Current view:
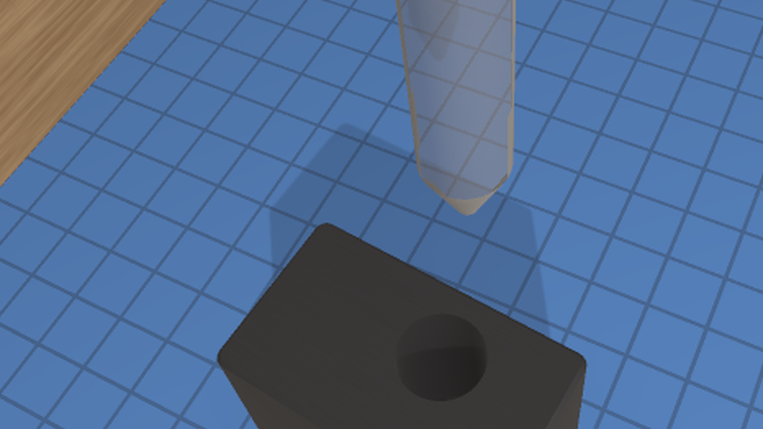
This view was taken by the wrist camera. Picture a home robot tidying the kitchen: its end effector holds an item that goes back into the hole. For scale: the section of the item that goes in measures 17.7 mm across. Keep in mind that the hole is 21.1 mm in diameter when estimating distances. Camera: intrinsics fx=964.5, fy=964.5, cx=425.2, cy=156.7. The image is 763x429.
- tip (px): (467, 205)
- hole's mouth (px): (440, 356)
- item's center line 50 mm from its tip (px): (457, 31)
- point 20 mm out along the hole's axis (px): (434, 316)
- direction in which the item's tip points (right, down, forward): [0.07, 0.58, 0.81]
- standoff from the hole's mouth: 43.1 mm
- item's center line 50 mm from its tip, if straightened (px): (454, 28)
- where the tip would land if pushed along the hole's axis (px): (475, 306)

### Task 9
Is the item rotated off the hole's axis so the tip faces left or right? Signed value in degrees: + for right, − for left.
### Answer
-1

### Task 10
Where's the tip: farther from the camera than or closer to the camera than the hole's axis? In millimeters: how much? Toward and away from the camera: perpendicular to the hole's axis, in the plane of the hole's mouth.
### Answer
farther, 11.4 mm

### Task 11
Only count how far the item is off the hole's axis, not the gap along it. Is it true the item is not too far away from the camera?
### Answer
No
